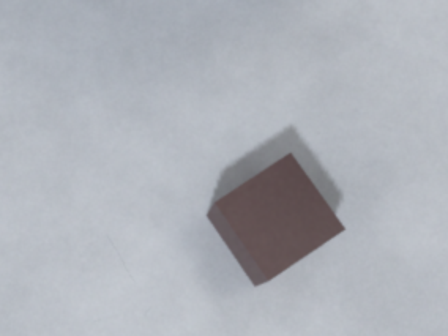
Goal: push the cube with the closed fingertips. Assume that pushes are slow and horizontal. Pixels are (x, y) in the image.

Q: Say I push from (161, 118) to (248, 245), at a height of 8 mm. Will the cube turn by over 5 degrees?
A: Yes.
